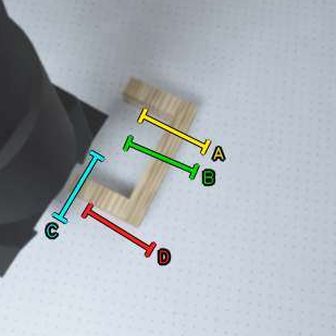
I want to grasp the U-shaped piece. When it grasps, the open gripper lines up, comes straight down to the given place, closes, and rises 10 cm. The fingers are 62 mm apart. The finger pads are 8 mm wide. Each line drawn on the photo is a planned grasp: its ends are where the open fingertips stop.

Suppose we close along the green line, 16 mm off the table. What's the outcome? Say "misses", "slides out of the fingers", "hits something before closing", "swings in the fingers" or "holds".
holds
